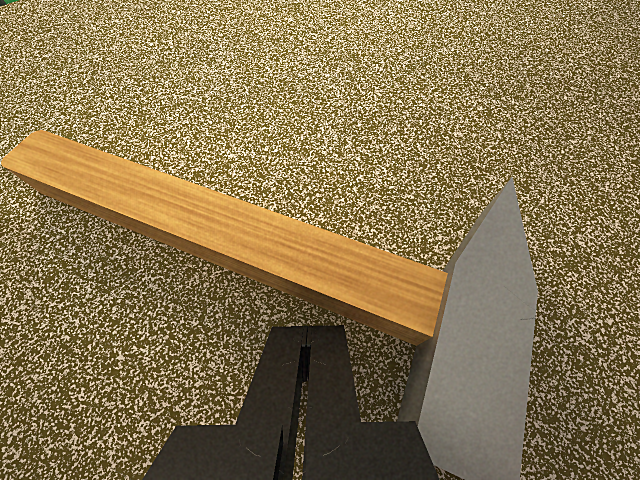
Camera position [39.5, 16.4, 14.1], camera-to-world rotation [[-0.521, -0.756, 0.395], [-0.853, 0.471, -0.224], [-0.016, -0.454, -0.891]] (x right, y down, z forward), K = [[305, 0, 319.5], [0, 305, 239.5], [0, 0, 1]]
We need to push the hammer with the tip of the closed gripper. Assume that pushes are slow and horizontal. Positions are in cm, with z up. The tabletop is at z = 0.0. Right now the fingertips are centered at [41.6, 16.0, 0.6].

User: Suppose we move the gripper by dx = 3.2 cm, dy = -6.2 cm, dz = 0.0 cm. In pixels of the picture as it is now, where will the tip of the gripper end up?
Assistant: [380, 219]

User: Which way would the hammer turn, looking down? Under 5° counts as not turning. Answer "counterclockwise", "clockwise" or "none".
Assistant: clockwise
